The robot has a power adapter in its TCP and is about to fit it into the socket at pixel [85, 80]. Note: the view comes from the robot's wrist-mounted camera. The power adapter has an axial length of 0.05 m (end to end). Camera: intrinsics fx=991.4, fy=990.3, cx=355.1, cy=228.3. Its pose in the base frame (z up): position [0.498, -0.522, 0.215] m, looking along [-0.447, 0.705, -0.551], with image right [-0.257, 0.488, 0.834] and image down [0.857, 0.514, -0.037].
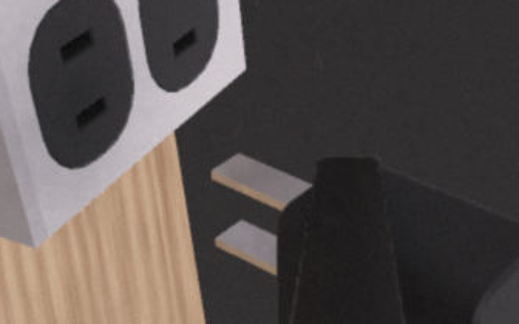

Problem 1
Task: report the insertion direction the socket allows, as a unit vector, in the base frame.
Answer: [-0.15, -0.31, -0.94]
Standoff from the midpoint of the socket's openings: 31 mm
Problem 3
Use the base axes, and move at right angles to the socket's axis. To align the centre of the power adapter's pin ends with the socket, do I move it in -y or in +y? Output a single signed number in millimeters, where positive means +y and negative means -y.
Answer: -5
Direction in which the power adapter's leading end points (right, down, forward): [-0.82, -0.36, 0.45]
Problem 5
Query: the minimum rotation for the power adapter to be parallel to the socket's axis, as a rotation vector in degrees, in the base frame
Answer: [-2, -9, 3]
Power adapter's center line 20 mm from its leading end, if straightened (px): (339, 231)
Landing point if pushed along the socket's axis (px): (67, 154)
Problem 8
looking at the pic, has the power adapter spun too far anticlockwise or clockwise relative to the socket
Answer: clockwise
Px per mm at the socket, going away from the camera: 3.9
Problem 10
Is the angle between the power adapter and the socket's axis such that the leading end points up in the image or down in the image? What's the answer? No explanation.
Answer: Up
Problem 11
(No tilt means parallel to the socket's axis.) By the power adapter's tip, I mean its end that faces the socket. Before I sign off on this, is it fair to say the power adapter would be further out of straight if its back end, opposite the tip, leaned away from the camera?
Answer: No
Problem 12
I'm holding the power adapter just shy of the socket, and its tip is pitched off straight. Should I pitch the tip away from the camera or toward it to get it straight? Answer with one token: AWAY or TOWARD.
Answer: TOWARD
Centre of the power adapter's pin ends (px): (225, 199)
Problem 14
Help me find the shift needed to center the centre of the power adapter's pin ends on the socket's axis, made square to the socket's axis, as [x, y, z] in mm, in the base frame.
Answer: [-11.2, -5.2, 3.5]
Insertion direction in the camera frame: [-0.90, -0.25, 0.36]
